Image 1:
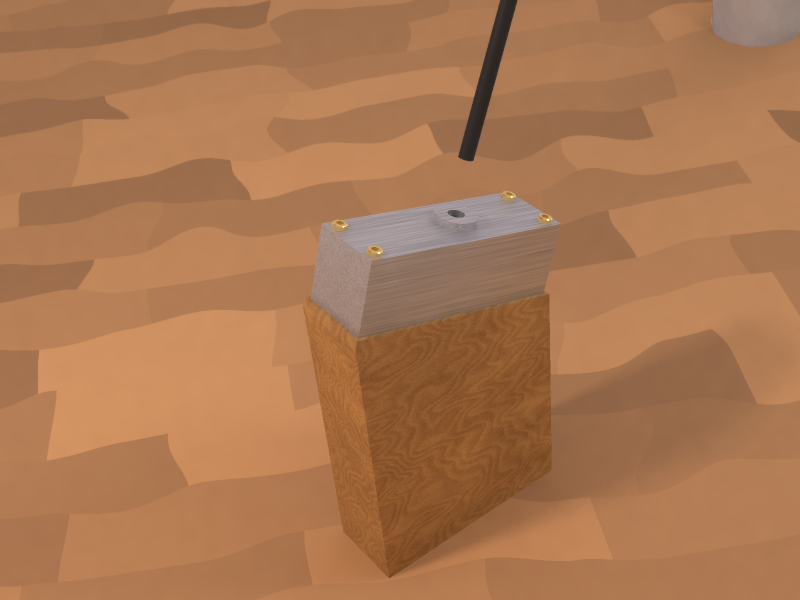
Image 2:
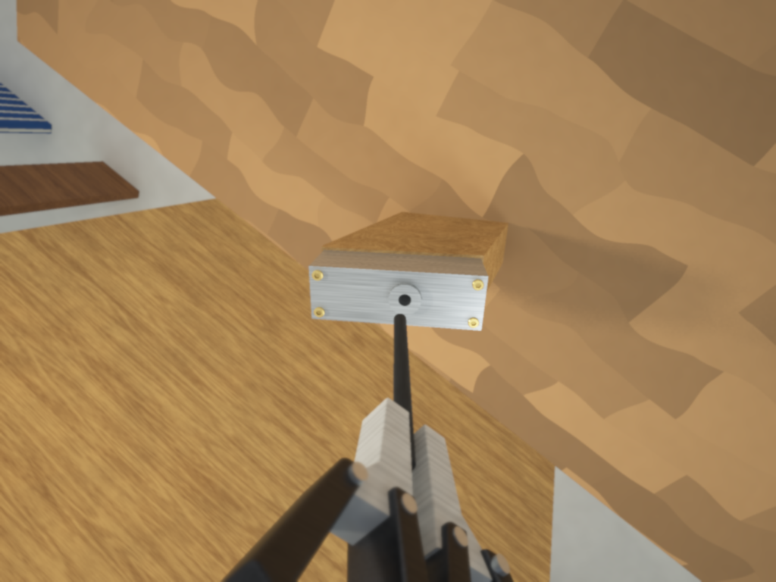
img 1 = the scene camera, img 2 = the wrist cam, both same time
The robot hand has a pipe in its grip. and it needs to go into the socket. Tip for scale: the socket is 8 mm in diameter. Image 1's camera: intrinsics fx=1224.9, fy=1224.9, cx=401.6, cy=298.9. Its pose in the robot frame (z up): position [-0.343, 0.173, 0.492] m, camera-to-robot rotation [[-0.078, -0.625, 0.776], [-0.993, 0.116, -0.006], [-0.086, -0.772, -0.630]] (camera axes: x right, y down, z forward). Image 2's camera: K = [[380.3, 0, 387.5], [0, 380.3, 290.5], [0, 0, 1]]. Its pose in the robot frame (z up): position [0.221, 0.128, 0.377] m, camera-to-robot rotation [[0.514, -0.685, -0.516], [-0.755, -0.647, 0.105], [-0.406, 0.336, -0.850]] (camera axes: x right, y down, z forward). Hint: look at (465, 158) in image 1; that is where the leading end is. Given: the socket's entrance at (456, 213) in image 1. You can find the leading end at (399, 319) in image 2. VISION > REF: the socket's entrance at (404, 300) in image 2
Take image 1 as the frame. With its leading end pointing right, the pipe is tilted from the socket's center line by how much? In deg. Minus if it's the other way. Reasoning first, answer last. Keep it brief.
Leading end at (465, 158)
50 mm back along its center line: (496, 46)
If it were straight, that would be at (488, 46)
The difference has a component of 7.6 px right
At about 2.41 px/mm, that's 7.6 / 2.41 = 3.2 mm
Its rear end leans asin(3.2 / 50) = 4° that way, so its leading end points left
Answer: -4
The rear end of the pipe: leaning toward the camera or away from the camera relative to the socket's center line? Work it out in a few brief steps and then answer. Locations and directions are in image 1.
If it were straight, the pipe would be seen about 69° from end-on
It's seen about 73° from end-on
Its rear end leans 73 - 69 = 4° away from the camera, so its leading end points toward the camera
Answer: Away
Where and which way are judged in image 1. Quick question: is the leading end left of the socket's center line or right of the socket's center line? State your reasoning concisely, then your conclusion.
Leading end at (465, 158), socket at (456, 213)
Gap along the axis ≈ 26.9 mm
Pushed straight in, it lands at (454, 213)
Its miss has a component of 1.6 px left
Scale that way ≈ 2.25 px/mm
Offset = 1.6 / 2.25 = 0.7 mm
Answer: Left
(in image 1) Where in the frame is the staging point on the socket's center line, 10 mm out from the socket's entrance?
(460, 193)
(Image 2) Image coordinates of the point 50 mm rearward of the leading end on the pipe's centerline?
(401, 371)
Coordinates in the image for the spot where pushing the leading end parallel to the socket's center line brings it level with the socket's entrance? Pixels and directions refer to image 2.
(403, 299)
